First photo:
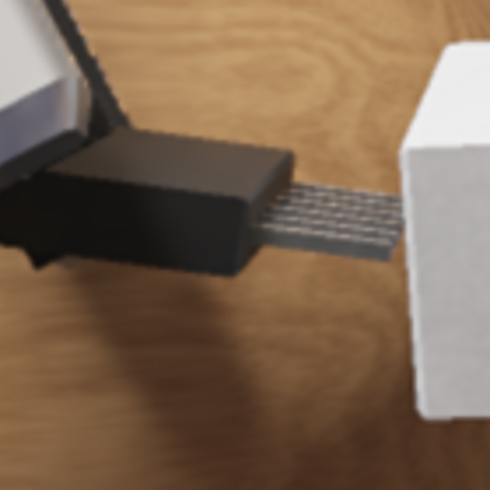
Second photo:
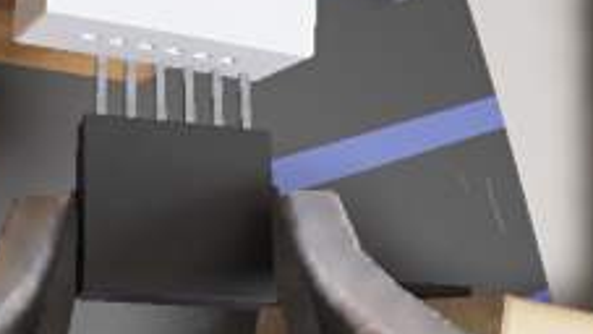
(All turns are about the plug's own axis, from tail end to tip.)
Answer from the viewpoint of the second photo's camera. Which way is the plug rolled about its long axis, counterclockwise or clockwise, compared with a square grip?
clockwise
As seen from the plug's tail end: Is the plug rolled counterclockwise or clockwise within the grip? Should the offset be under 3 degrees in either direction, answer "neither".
clockwise
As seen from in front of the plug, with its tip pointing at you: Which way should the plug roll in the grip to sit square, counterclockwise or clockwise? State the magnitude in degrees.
18 degrees clockwise
